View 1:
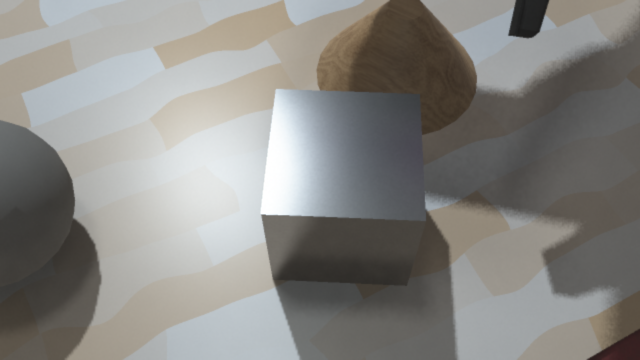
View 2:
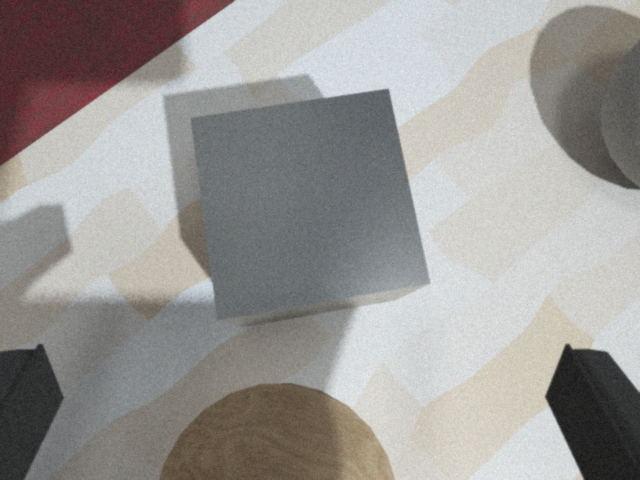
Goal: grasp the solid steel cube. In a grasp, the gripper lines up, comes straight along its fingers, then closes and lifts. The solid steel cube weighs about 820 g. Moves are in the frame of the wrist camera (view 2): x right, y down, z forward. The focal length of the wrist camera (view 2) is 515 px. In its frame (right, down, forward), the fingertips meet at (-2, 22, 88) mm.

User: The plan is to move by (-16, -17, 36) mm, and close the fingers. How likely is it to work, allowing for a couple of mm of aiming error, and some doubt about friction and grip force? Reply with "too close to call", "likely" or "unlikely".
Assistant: too close to call
